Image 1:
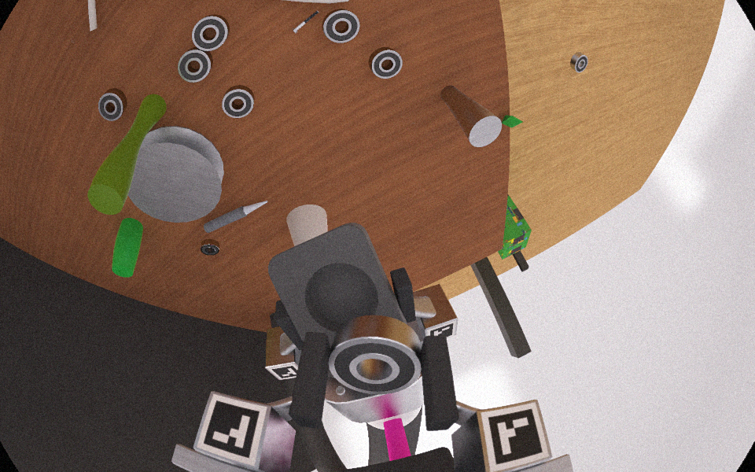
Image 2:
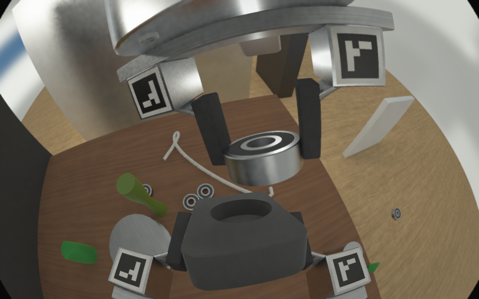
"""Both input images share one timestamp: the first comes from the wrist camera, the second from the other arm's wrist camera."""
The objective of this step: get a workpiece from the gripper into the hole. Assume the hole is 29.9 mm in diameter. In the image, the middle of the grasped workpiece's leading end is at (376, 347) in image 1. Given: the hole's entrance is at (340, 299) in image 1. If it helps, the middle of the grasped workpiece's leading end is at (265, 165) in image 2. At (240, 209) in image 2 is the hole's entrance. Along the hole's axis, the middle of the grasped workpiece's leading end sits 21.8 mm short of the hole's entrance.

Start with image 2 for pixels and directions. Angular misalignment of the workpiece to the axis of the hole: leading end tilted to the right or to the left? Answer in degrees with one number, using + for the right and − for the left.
+7
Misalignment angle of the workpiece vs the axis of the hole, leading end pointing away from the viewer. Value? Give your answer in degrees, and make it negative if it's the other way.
+17
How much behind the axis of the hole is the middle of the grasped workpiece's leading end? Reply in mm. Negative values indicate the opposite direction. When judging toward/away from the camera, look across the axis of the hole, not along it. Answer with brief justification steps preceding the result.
Image 2: leading end at (265, 165), hole at (240, 209)
Image 1: leading end at (376, 347), hole at (340, 299)
Let g be the gap along the axis, d the offset away from image 2's camera, and s the offset to the right in image 2
s ≈ 12.1 mm
In image 2 it looks 15.4 mm out along the axis: 0.93 g + 0.37 d - 0.03 s = 15.4
In image 1 it looks 10.6 mm out along the axis: 0.36 g - 0.76 d - 0.54 s = 10.6
Solving: g = 21.8 mm, d = -12.2 mm
So: -12.2
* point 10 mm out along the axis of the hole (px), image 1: (337, 308)
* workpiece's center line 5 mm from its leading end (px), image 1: (375, 358)
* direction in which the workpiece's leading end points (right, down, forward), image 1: [0.07, -0.39, 0.92]
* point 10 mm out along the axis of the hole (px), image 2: (238, 189)
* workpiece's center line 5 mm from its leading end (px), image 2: (263, 153)
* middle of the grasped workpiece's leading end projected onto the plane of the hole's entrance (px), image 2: (268, 217)
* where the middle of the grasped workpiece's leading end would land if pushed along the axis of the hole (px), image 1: (377, 321)
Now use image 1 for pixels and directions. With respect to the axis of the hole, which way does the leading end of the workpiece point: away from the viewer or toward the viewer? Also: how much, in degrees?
toward, 18°
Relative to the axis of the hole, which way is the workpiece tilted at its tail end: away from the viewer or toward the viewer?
away
